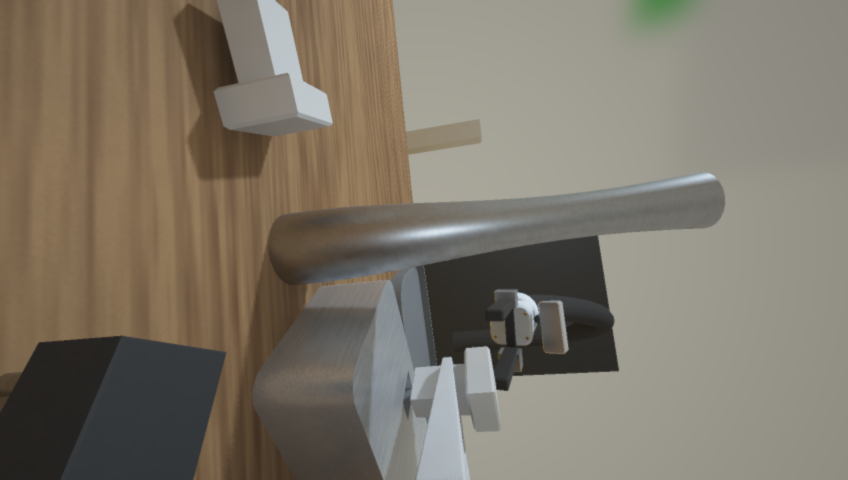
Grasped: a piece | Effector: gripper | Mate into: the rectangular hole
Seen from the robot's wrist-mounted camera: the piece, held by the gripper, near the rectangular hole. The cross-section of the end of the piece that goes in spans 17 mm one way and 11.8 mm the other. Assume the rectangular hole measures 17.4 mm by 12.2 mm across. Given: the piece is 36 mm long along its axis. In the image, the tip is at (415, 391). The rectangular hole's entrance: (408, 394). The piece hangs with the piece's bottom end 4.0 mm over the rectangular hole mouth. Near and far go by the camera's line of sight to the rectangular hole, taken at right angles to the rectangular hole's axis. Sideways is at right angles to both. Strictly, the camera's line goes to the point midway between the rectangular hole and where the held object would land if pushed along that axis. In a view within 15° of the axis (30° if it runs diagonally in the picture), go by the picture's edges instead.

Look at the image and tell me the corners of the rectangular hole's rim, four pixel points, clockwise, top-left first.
(408, 370), (412, 387), (408, 421), (402, 403)
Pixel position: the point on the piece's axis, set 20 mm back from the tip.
(458, 389)
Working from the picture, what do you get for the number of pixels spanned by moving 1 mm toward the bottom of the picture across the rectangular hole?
2.4
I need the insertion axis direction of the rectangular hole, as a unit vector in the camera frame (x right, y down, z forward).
[-0.98, 0.11, 0.15]
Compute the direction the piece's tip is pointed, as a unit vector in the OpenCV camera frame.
[-0.97, 0.15, 0.18]
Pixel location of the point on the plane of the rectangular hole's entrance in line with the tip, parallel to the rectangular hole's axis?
(407, 392)
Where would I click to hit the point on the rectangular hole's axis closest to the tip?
(416, 394)
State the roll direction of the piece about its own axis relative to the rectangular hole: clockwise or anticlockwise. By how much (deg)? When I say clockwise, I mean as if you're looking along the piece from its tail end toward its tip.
0.0 deg
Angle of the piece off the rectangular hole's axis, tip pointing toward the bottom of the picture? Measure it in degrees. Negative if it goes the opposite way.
1.1
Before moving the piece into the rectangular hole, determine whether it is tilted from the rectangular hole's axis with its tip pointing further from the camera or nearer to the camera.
Further
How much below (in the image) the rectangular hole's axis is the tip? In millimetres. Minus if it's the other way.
-1.2
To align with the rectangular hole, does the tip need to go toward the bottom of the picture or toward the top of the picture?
Down
